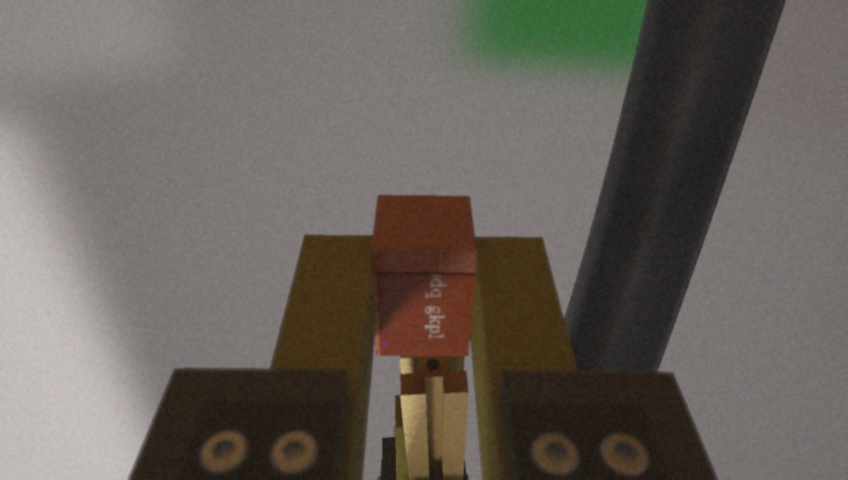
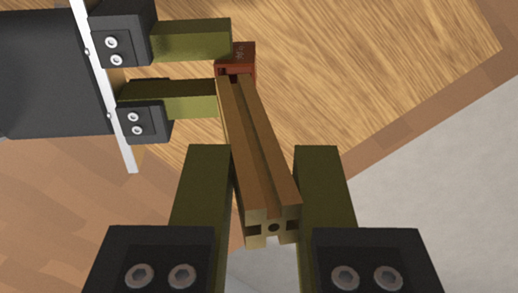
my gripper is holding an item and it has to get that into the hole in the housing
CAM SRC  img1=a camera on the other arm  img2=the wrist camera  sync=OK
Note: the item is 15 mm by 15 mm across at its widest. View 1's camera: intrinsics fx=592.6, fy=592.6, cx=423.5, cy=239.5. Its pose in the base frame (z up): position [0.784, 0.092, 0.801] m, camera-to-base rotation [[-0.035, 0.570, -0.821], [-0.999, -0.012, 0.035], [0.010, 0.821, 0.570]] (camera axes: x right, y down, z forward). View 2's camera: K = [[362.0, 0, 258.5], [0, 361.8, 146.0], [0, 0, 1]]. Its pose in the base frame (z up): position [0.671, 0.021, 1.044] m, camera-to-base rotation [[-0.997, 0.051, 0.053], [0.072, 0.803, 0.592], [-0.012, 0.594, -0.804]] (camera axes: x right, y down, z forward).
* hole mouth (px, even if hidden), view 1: (422, 324)
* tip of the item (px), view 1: (432, 364)
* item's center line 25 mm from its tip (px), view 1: (433, 416)
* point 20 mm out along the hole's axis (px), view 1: (421, 386)
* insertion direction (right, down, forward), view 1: [0.01, -0.82, -0.57]
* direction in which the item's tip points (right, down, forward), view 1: [-0.02, -0.69, -0.72]
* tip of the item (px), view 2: (233, 90)
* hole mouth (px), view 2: (235, 82)
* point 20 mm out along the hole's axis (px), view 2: (232, 104)
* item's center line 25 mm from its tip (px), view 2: (241, 119)
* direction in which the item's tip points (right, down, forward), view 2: [-0.19, -0.57, 0.80]
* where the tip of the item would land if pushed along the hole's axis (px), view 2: (234, 77)
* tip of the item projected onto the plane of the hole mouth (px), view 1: (434, 324)
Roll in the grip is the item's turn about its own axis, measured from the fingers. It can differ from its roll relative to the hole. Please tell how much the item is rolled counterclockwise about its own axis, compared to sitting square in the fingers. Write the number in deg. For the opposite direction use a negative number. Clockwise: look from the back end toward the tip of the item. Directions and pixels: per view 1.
0
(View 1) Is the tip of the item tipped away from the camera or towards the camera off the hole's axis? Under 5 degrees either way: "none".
towards
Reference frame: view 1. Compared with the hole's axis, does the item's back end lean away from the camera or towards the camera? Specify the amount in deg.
11 degrees away
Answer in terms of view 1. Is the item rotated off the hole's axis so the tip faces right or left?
left
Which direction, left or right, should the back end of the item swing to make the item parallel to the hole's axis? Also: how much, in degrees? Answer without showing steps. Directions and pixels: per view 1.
2 degrees left
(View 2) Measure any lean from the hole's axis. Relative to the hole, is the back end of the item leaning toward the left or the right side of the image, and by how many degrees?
Toward the right side, 11 degrees
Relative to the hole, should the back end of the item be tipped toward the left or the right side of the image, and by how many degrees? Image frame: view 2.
Toward the left side, 11 degrees
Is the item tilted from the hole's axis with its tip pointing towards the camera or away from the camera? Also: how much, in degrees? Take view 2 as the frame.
4 degrees away
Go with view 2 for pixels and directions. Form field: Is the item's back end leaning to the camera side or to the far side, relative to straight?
The back end leans 4° to the camera side.
